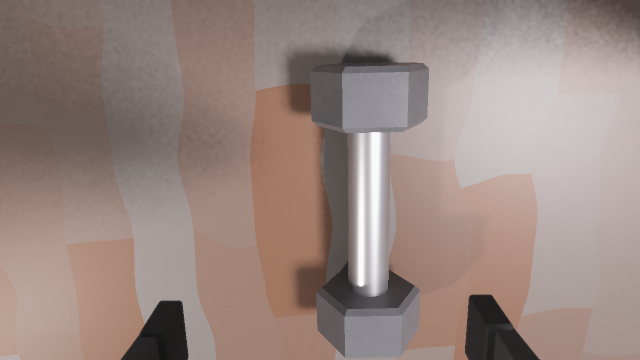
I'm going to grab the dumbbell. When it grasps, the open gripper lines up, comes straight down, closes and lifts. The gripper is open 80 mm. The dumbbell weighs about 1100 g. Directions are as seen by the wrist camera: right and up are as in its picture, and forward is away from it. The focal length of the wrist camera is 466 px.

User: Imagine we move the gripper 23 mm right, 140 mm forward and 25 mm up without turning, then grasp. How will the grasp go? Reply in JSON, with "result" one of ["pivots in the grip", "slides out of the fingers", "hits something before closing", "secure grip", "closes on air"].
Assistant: {"result": "secure grip"}

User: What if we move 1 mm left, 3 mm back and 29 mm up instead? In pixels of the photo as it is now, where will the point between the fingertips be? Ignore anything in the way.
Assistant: [322, 225]

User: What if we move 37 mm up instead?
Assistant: [325, 197]
